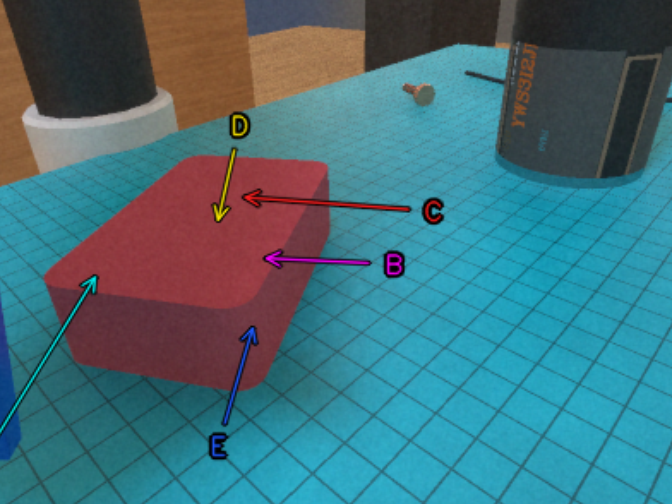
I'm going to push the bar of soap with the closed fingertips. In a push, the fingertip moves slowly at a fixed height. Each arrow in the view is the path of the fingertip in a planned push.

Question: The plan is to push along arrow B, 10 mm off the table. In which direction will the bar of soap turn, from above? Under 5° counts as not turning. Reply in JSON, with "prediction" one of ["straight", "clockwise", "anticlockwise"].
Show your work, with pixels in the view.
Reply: The push goes from (368, 263) to (266, 258).
In the view, it goes mostly left.
The center of mass is at (215, 247). Projected to the push's height, it's at (217, 257).
The push's line passes through the center of mass.
Pushing left, through the center of mass, slides it with almost no turn.
Answer: {"prediction": "straight"}
